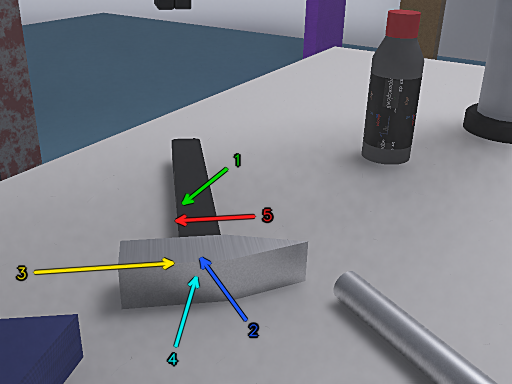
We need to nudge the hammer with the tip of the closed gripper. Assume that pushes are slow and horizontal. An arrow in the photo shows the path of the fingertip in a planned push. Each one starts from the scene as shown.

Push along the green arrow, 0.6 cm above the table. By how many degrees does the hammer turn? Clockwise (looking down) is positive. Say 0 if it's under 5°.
-18

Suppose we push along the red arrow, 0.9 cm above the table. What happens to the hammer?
It slides, and turns counterclockwise by about 30° (seen from above).
